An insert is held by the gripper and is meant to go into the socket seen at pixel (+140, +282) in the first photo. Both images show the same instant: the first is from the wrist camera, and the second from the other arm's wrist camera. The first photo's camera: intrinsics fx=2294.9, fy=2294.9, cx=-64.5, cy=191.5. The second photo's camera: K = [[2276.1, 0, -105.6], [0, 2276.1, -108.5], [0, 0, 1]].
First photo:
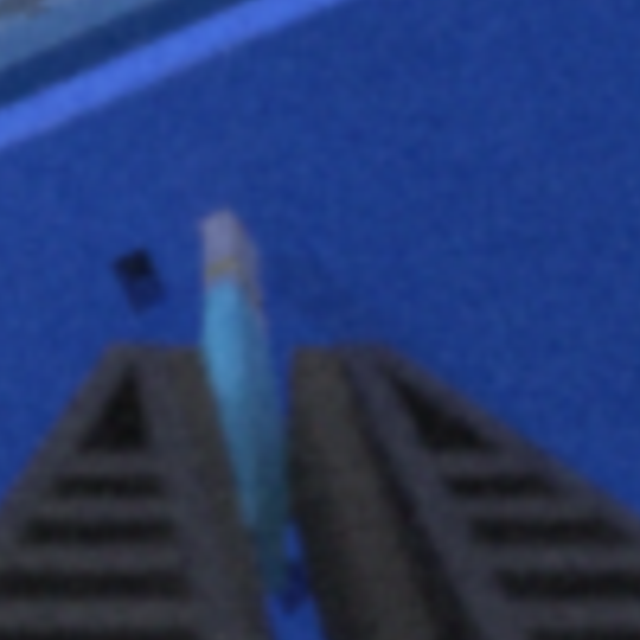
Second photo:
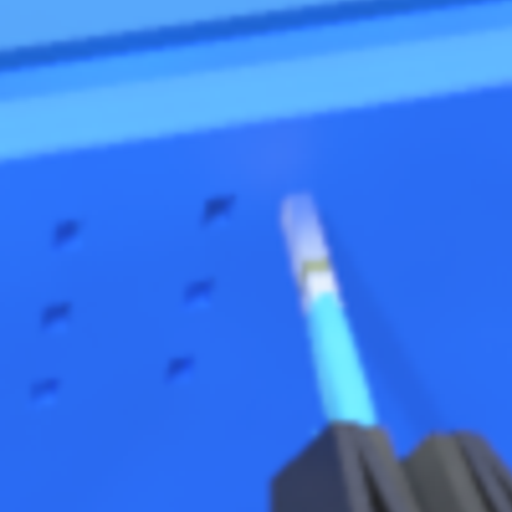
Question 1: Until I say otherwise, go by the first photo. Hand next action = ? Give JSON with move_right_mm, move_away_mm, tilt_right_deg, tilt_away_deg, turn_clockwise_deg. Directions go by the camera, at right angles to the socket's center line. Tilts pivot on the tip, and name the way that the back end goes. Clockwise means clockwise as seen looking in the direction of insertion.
{"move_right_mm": -5.9, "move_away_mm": 2.1, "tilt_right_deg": 5, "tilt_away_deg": -3, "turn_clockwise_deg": 4}

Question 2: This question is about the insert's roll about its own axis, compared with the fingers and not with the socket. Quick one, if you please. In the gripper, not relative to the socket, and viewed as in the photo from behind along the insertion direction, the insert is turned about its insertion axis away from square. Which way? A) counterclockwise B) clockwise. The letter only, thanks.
A

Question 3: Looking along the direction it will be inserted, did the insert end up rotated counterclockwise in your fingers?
Yes
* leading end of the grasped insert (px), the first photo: (230, 237)
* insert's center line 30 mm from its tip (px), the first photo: (250, 522)
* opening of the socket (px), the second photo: (217, 212)
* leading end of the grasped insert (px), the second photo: (295, 205)
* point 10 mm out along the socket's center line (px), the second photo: (254, 316)
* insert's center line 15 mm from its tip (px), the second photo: (338, 369)
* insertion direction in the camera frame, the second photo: [-0.20, -0.72, 0.66]
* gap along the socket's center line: 1.1 mm
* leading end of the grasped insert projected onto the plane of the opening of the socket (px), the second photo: (291, 194)
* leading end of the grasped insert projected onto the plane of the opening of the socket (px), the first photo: (228, 230)
